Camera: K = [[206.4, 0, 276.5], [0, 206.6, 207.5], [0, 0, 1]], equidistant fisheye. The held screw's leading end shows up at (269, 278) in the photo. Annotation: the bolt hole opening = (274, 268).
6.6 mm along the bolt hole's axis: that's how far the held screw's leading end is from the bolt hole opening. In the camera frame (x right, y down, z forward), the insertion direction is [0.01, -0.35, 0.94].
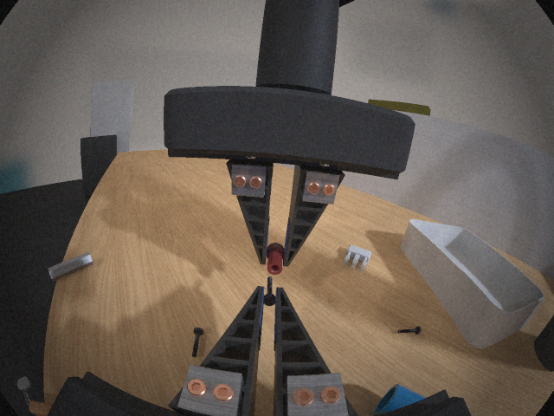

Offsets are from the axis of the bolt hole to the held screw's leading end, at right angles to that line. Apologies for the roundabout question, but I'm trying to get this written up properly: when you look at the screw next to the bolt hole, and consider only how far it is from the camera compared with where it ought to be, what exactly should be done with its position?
Move it closer to the camera

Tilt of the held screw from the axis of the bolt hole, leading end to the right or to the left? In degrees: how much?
Left, 2 degrees

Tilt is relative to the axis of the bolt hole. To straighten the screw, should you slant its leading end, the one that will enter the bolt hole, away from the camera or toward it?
toward

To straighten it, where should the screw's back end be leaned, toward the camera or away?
It should be leaned away from the camera.

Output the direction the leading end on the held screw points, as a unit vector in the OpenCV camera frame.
[-0.02, -0.25, 0.97]

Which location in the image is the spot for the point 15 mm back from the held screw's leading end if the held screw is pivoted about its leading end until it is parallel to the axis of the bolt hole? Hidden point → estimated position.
(268, 295)

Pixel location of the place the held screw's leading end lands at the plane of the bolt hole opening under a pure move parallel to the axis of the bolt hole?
(270, 271)

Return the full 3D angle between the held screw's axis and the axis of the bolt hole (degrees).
6 degrees
